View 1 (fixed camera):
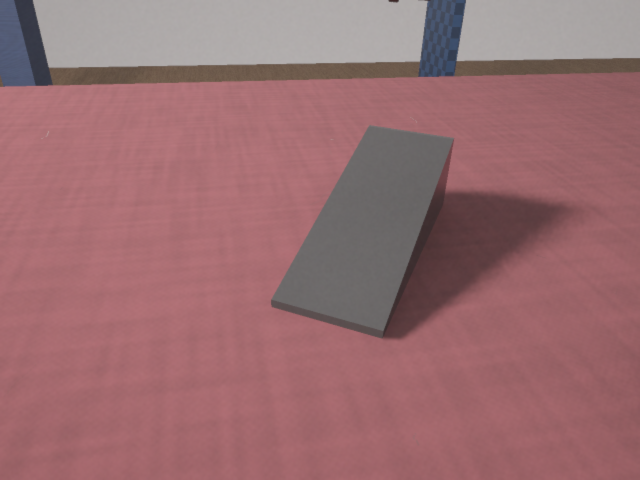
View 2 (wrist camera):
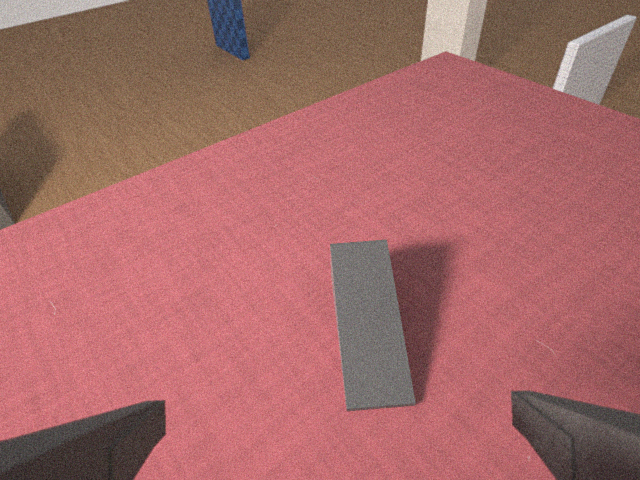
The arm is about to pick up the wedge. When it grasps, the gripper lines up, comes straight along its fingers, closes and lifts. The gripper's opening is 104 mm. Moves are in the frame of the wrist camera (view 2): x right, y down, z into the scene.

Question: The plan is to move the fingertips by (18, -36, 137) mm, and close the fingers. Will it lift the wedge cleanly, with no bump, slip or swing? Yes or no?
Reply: No
